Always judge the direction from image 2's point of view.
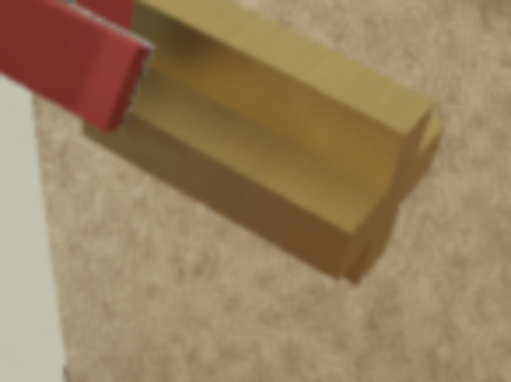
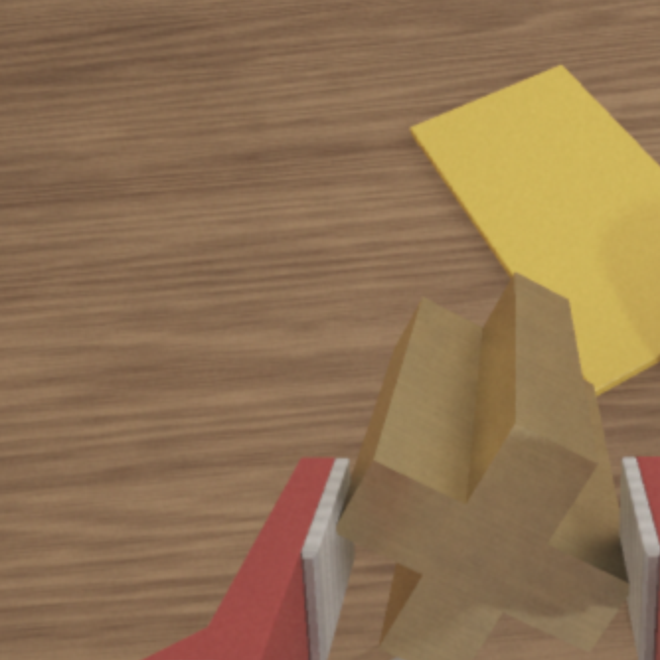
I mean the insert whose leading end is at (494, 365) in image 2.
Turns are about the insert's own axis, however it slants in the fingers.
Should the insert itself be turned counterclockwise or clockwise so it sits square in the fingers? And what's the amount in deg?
28.9° counterclockwise
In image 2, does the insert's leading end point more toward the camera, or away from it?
away
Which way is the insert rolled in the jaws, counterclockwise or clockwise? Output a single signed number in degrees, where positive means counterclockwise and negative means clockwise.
-28.9
